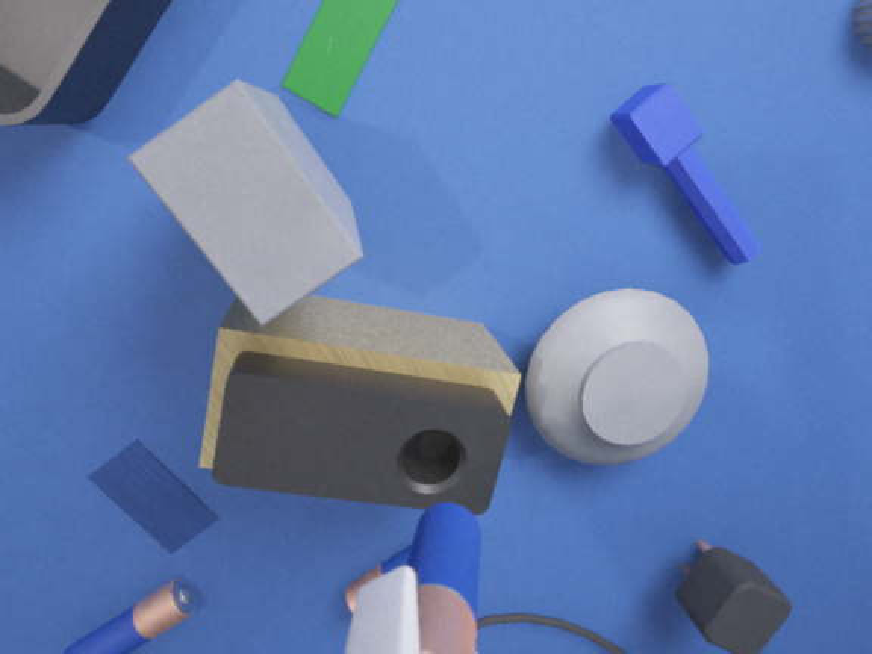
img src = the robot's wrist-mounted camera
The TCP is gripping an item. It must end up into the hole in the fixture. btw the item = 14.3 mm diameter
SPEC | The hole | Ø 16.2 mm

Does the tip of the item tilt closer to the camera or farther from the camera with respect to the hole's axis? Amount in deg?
farther, 14°
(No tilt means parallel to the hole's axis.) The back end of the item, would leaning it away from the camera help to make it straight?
Yes
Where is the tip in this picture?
[448, 533]
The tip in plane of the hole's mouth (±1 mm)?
no
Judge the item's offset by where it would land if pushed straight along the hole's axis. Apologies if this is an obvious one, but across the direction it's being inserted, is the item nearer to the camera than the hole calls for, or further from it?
nearer
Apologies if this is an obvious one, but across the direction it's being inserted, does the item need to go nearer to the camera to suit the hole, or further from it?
further
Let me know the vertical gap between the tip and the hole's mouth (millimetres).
32.3 mm
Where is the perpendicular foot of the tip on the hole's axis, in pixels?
[454, 538]
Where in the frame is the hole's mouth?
[431, 461]
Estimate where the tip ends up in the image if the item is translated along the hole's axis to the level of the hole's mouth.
[427, 457]
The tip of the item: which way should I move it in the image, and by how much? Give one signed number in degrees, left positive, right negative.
12°
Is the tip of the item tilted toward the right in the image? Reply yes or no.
yes
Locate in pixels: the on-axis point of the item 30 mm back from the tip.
[435, 615]
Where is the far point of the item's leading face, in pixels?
[456, 563]
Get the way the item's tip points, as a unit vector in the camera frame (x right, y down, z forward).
[0.16, -0.09, 0.98]
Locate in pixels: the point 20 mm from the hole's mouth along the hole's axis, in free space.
[444, 505]
